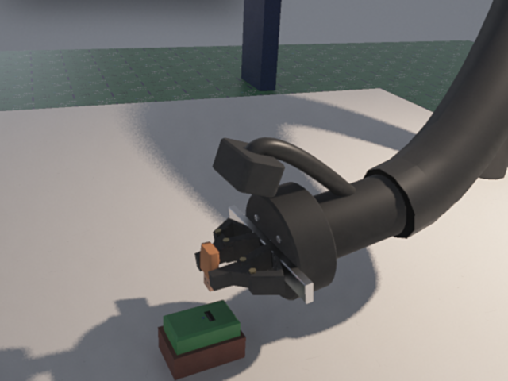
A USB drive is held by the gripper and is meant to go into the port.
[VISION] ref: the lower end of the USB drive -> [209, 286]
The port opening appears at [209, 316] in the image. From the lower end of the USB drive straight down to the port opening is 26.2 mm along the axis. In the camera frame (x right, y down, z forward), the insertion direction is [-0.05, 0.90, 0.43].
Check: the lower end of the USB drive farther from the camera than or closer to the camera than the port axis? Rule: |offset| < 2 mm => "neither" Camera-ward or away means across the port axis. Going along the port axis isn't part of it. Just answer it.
neither

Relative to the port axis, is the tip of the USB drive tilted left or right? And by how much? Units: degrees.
0°
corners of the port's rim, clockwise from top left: [203, 311], [209, 310], [216, 320], [209, 321]
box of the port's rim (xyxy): [203, 310, 216, 321]
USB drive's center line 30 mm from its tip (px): [209, 251]
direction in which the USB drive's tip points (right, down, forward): [-0.05, 0.90, 0.43]
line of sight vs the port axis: 51°
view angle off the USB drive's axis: 54°
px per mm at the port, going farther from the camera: 0.9
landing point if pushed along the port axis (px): [208, 315]
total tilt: 0°
